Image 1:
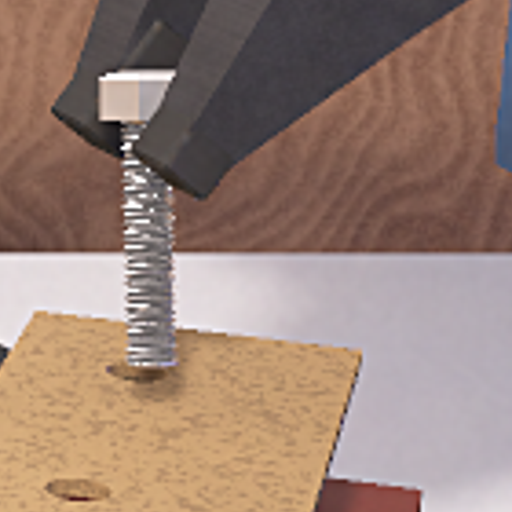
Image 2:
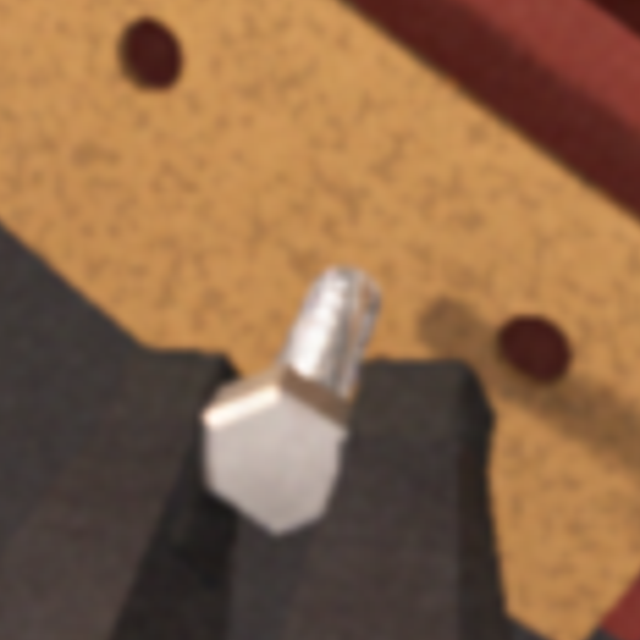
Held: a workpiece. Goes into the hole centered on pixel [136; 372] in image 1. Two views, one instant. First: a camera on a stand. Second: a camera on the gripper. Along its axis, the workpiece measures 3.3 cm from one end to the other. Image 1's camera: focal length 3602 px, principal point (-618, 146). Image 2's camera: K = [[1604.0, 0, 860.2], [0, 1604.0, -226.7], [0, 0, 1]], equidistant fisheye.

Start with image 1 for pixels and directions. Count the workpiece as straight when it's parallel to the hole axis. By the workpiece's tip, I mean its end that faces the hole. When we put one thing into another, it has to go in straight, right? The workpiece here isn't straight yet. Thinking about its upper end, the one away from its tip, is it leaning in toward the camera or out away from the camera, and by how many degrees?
Out away from the camera, 10 degrees.
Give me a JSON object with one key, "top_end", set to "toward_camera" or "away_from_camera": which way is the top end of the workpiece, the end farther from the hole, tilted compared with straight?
{"top_end": "away_from_camera"}
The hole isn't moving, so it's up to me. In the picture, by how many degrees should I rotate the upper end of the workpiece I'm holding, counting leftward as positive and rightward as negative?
-5°
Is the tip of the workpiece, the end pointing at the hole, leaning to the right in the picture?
Yes
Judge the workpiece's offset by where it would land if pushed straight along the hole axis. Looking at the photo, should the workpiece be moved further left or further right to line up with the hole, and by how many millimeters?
Further left, 1.6 mm
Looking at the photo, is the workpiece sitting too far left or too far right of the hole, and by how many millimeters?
Too far right, 1.6 mm
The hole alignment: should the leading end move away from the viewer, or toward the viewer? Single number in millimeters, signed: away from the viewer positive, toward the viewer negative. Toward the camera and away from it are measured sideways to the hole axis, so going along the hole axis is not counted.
+15.5
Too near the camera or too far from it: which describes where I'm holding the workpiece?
Too near the camera.
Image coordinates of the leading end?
(151, 364)
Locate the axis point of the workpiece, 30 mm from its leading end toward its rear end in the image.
(146, 101)
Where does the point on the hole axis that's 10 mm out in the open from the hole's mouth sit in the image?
(143, 291)
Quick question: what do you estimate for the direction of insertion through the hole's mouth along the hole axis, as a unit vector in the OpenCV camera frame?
[-0.02, 0.96, 0.26]
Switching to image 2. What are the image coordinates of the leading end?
(347, 297)
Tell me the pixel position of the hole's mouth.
(532, 351)
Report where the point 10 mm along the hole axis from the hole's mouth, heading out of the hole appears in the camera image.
(503, 394)
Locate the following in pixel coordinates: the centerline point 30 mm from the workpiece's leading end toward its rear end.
(283, 445)
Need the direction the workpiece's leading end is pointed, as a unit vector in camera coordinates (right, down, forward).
[-0.16, -0.02, 0.99]
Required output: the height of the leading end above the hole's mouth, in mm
6.2 mm
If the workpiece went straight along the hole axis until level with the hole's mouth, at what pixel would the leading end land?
(371, 275)
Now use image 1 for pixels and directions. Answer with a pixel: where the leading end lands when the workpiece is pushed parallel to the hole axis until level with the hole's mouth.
(147, 415)
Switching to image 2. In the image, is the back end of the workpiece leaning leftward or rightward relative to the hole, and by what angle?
Rightward, 12°
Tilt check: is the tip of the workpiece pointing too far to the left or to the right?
left
